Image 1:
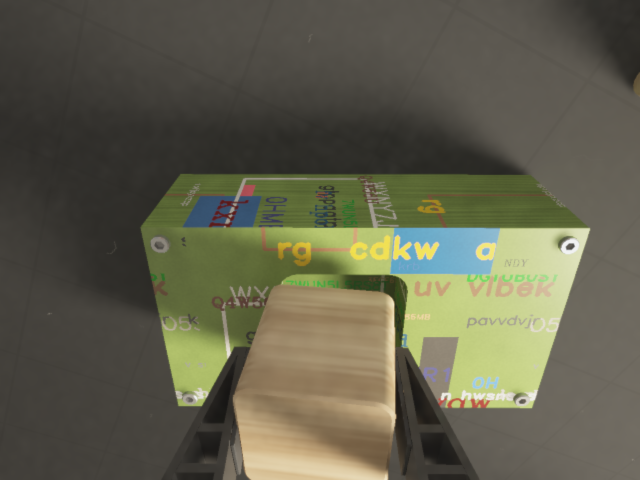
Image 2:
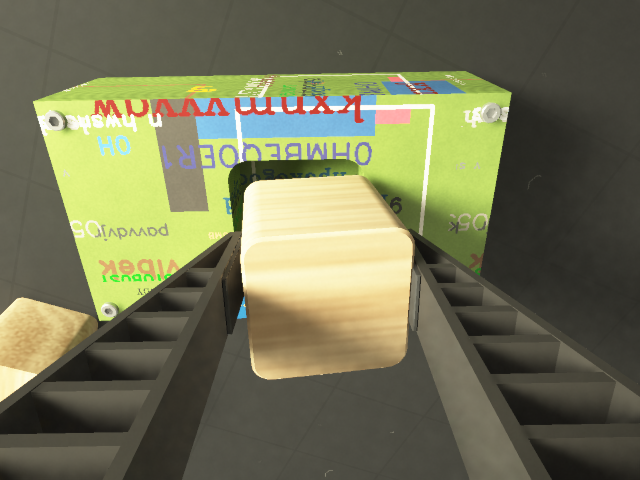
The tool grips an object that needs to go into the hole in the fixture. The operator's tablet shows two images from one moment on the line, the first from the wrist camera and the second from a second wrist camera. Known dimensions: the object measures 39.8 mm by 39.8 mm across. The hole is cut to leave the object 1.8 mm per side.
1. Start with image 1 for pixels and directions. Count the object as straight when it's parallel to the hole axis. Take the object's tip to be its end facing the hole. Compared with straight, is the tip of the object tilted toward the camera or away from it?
The tip is tilted 3° toward the camera.
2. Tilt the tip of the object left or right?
Left
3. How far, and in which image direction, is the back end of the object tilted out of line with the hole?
7° to the left
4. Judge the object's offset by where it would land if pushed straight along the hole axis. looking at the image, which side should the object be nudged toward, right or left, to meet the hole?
right
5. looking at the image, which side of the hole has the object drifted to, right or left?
left
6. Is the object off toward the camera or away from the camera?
toward the camera
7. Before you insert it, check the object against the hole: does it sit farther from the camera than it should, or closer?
Closer
